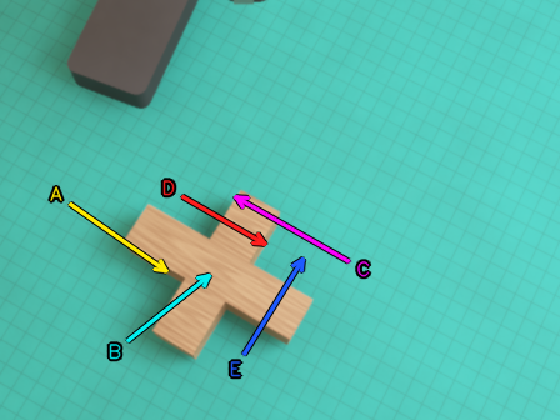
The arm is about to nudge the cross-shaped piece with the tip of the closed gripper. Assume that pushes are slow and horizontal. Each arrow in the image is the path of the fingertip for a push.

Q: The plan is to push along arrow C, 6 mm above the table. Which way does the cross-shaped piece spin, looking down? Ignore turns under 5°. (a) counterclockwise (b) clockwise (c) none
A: a
